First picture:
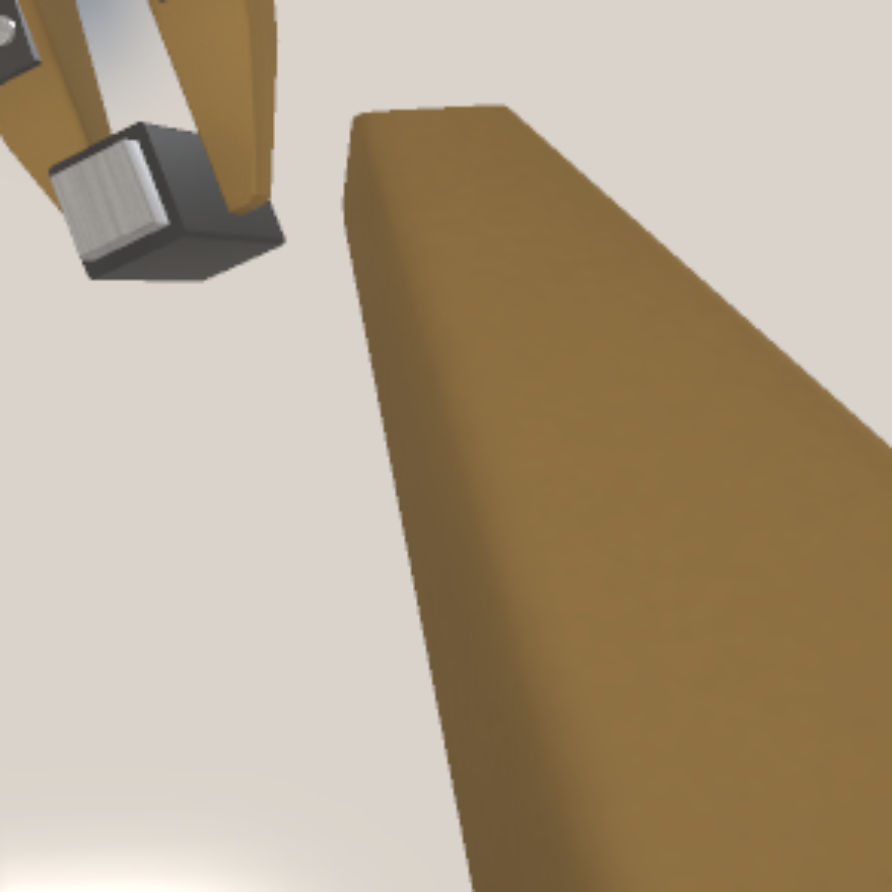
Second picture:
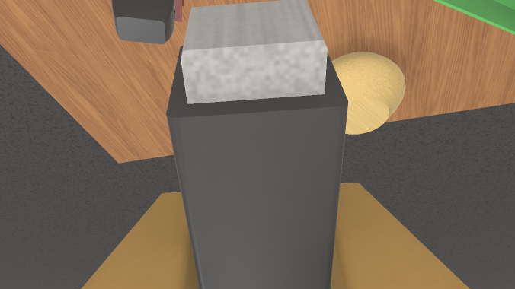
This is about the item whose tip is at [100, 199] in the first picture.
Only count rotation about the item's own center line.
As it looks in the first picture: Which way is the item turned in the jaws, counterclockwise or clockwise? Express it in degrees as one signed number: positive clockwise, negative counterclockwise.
-1
